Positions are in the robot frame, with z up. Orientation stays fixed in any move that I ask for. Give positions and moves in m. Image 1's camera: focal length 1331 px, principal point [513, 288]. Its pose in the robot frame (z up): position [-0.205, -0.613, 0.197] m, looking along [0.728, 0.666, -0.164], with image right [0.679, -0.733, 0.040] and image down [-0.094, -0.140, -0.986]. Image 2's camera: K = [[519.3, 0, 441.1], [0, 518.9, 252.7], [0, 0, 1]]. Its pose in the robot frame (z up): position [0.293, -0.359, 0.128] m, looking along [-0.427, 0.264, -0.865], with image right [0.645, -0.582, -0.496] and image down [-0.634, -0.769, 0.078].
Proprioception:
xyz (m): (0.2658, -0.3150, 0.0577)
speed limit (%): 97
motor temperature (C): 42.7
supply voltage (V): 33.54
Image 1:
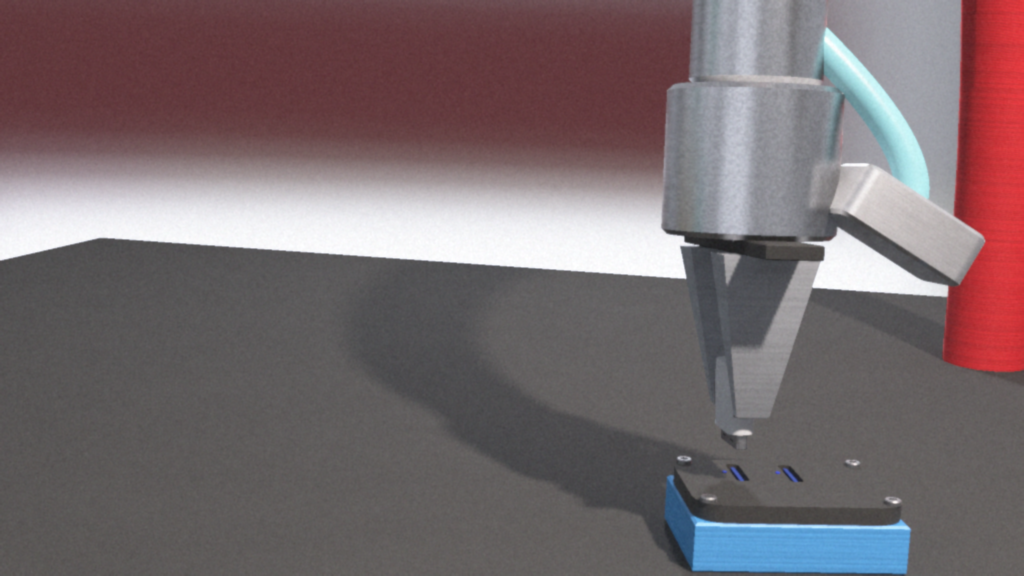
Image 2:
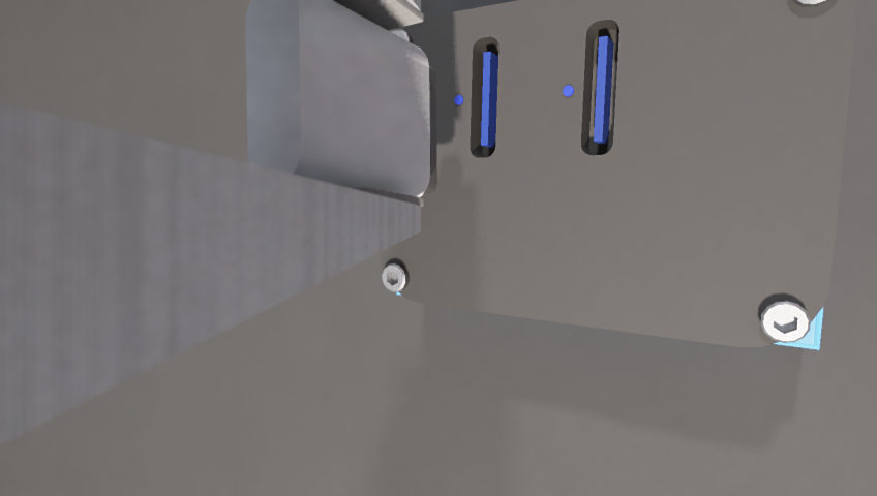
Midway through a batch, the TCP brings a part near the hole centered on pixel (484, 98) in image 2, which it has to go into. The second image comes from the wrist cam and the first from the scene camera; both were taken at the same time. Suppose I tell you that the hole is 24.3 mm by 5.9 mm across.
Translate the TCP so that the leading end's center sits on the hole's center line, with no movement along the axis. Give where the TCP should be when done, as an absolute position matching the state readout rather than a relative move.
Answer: (0.2749, -0.3121, 0.0577)
